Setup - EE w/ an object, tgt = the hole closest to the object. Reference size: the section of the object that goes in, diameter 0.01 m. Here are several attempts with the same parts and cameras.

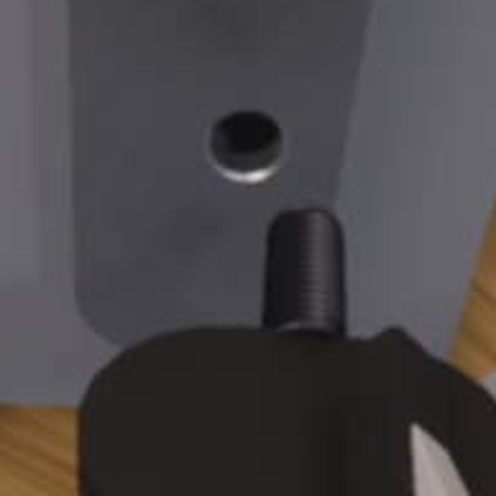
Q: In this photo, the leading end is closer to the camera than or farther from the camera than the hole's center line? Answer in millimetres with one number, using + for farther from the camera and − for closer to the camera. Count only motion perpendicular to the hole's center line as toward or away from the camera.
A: -4.6

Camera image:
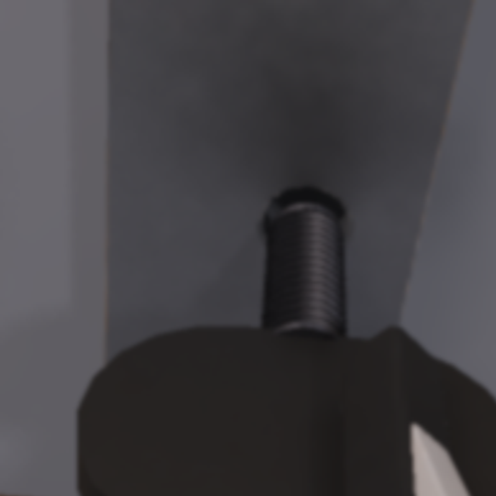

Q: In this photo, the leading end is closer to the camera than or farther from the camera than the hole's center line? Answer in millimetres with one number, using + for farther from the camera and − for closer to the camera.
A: 0.0

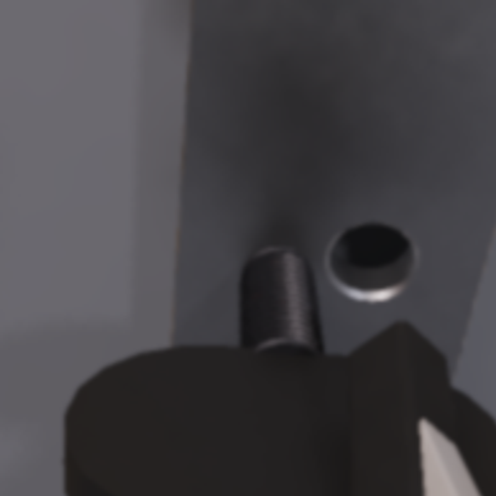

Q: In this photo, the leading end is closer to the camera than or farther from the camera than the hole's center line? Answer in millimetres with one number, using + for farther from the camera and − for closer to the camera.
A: 2.0

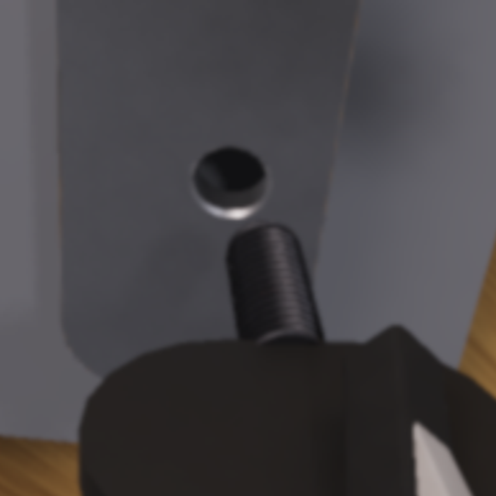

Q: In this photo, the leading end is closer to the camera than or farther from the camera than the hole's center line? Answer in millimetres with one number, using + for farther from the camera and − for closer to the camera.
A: -6.3

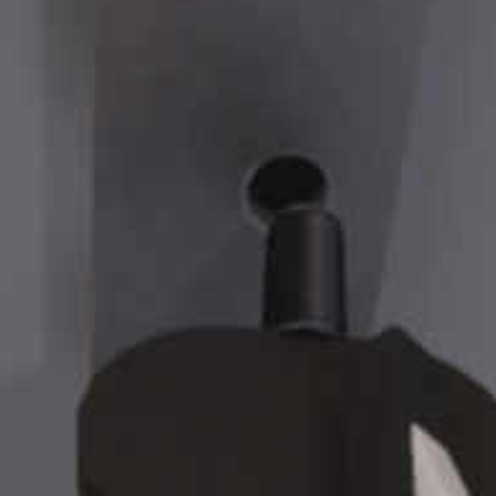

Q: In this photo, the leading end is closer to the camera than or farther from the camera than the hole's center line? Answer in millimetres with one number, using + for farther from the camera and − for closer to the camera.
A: 1.8

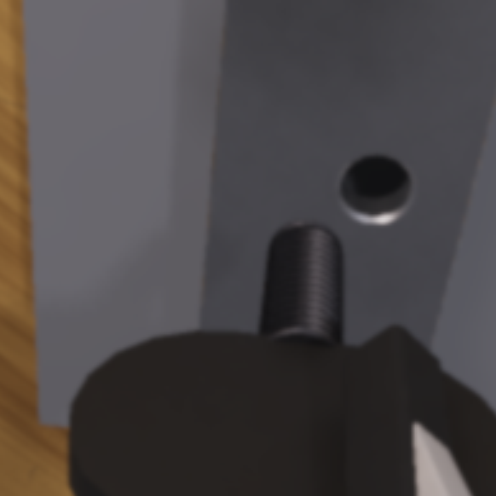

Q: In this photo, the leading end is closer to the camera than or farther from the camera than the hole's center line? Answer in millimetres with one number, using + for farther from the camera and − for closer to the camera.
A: -9.5

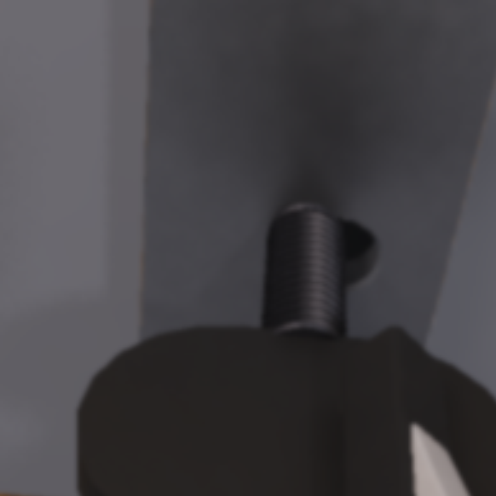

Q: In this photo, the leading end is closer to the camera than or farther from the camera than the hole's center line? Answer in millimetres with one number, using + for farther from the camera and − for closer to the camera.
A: -4.7

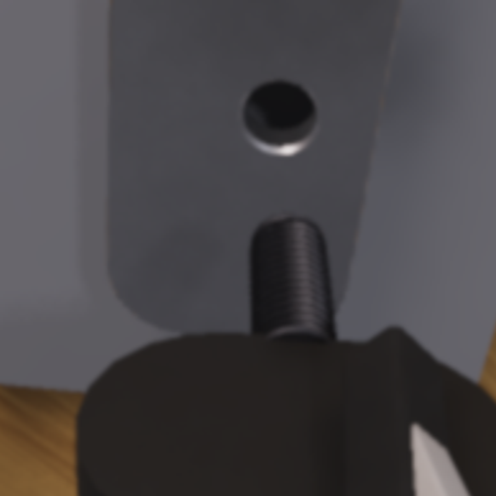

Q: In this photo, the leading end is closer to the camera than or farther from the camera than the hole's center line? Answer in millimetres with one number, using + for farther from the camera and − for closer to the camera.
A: 0.9
